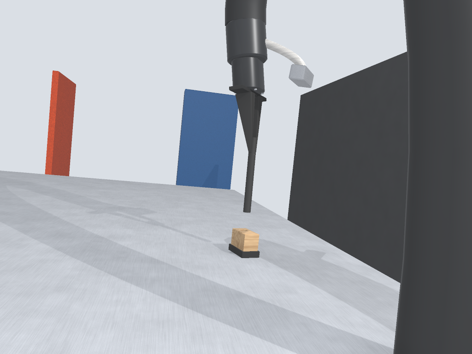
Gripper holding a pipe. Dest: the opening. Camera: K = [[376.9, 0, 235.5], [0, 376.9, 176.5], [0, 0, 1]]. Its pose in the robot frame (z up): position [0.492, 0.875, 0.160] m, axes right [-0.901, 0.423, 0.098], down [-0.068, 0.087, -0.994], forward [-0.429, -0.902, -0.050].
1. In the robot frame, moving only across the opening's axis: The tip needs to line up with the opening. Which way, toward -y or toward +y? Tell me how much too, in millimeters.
Hard to tell from this view: probably between 11 mm -y and 4 mm +y. A closer look or another angle would help.
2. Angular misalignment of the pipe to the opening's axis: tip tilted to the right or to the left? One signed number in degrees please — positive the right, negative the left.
0.6
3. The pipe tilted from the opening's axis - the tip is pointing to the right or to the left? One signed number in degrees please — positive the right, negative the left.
0.6
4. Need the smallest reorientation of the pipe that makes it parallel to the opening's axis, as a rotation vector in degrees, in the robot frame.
[-3, 1, 0]
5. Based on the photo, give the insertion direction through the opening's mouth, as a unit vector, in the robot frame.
[0.00, 0.00, -1.00]
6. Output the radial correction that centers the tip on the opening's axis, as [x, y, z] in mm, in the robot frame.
[2.7, -0.3, 0.0]
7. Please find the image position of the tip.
(246, 212)
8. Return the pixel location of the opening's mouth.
(243, 230)
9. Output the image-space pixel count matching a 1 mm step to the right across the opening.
0.6
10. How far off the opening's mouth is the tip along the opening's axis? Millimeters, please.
31 mm
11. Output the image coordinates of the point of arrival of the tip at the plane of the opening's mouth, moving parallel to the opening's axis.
(245, 230)
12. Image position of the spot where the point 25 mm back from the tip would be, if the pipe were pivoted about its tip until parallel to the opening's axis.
(248, 197)
